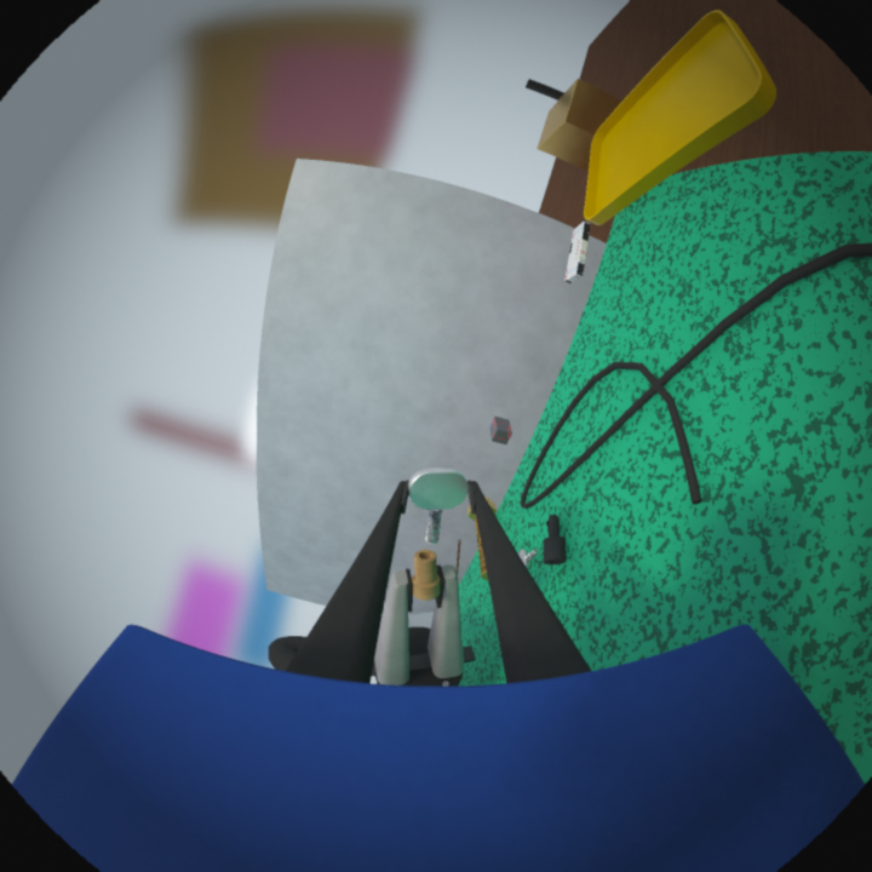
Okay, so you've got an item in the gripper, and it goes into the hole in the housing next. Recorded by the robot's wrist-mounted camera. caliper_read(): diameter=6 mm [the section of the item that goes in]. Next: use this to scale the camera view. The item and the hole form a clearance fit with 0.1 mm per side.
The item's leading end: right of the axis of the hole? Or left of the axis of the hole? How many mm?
right, 3.2 mm
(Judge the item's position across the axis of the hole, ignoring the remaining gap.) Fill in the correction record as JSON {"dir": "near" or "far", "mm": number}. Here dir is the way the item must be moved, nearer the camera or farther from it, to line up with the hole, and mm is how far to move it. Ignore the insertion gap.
{"dir": "far", "mm": 3.9}
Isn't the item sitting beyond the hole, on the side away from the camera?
No
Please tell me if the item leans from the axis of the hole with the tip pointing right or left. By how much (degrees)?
left, 6 degrees
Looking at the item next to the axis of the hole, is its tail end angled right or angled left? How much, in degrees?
right, 6 degrees
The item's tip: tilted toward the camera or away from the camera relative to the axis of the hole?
away
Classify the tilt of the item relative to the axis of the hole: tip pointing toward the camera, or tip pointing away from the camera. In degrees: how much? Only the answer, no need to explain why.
away, 4 degrees
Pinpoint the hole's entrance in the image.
[425, 555]
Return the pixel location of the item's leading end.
[432, 540]
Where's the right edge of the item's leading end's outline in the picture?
[438, 541]
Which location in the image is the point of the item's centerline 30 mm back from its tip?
[439, 480]
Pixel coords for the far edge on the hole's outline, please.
[425, 551]
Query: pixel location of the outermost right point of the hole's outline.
[432, 555]
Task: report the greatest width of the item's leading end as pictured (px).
13 px
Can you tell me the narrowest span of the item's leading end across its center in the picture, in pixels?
7 px
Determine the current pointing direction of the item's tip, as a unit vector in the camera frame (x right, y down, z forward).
[-0.11, 0.94, 0.31]
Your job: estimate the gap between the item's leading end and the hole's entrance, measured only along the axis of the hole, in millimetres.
10.6 mm
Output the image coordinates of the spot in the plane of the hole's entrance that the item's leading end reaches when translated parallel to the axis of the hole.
[432, 559]
